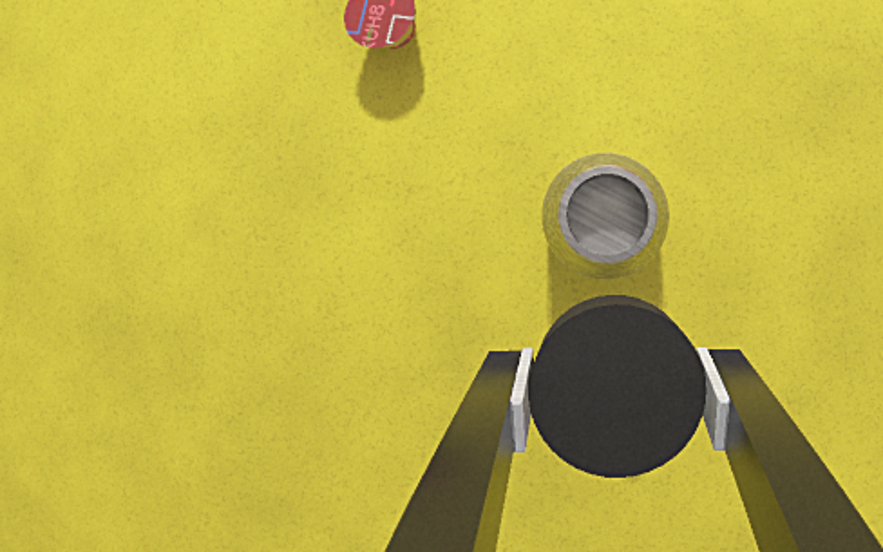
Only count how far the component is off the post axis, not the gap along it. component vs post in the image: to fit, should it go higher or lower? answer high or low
high

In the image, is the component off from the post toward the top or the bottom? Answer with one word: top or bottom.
bottom
